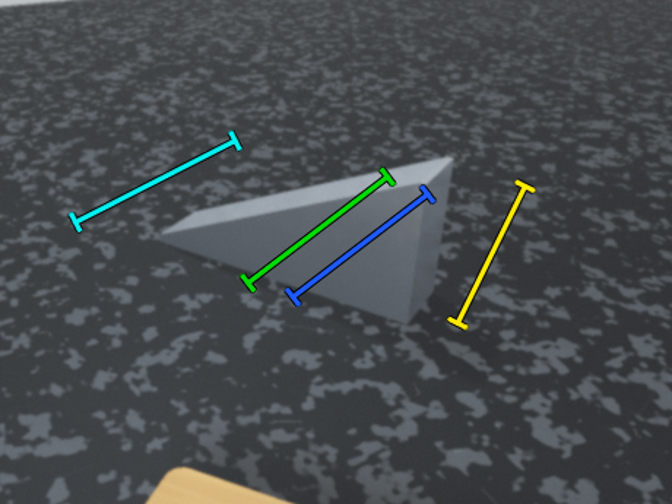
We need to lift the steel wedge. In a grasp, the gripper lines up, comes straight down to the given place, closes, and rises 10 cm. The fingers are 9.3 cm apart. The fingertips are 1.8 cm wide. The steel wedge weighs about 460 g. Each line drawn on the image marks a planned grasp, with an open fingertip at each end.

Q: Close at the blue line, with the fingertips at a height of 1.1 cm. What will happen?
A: It's held firmly, and lifts cleanly.
